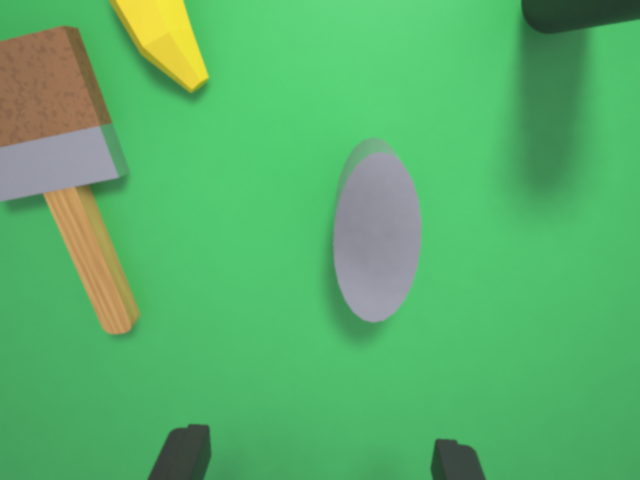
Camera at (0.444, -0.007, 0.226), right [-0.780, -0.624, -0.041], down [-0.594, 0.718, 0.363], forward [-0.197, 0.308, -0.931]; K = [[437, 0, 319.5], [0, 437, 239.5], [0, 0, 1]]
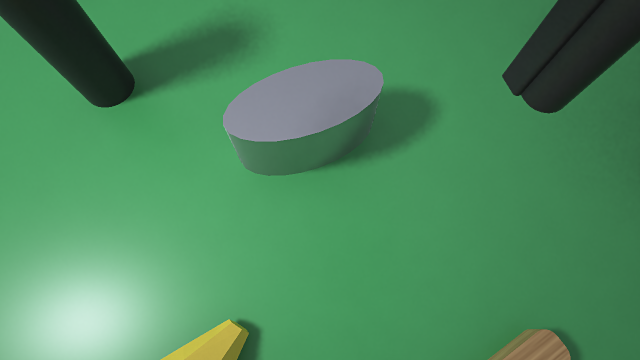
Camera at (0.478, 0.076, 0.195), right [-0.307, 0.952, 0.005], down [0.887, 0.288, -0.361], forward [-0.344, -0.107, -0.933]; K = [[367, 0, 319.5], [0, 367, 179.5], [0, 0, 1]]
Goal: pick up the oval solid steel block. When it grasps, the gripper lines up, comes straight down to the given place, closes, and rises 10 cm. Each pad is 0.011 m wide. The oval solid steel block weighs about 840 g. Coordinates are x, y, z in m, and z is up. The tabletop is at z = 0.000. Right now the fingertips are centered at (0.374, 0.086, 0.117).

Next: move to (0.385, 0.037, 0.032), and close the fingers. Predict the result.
It's held firmly, and lifts cleanly.

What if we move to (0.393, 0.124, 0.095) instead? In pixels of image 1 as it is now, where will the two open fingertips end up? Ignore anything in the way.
(135, 428) and (318, 440)

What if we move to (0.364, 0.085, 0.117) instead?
(238, 454) and (457, 467)
